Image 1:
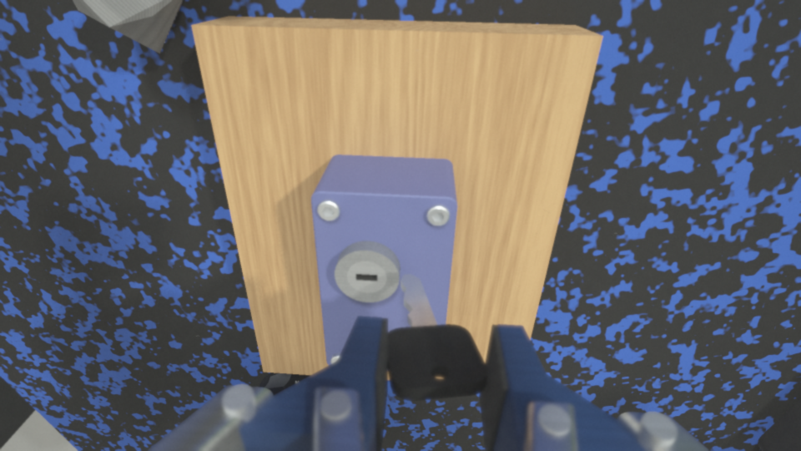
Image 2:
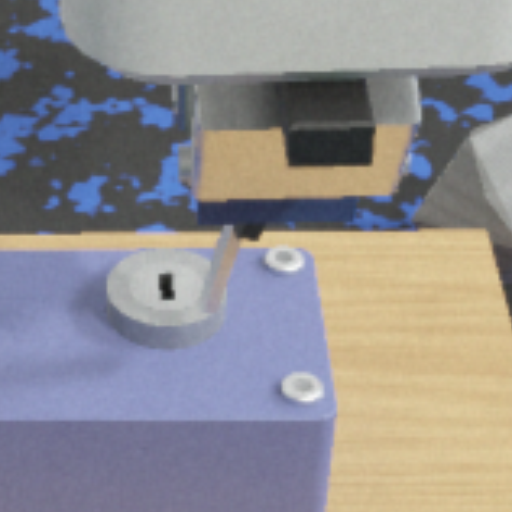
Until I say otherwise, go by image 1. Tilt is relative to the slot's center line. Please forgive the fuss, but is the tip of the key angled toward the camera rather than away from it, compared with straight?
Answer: No

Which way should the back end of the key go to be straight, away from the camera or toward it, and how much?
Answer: Away from the camera, 10.5 degrees.

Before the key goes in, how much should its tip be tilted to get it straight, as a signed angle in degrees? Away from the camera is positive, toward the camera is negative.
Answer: -10.5°

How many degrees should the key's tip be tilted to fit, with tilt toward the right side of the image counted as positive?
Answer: 10.1°

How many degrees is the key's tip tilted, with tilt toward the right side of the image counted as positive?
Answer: -10.1°

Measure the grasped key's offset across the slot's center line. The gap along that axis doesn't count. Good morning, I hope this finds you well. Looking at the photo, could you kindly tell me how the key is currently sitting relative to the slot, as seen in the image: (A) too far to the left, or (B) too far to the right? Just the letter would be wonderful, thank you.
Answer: B

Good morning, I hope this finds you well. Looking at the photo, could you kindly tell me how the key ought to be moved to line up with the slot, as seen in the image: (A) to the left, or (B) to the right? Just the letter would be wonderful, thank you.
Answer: A

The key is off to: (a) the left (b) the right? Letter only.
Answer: b

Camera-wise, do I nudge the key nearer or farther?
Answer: farther

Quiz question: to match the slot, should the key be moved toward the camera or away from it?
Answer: Away from it
